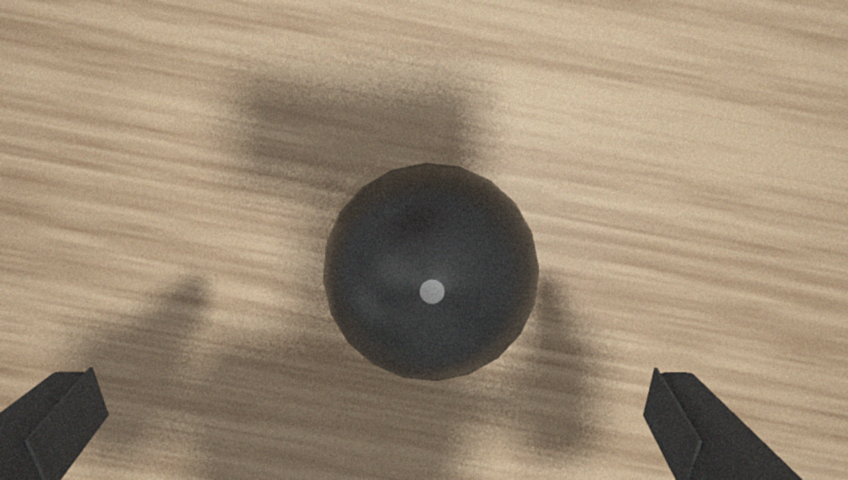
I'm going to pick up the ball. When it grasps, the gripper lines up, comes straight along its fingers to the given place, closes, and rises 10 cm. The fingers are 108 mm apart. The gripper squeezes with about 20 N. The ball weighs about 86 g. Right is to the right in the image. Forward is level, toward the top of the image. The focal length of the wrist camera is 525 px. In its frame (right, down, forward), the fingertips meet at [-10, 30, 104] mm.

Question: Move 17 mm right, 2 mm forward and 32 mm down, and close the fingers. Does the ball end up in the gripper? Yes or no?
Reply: No
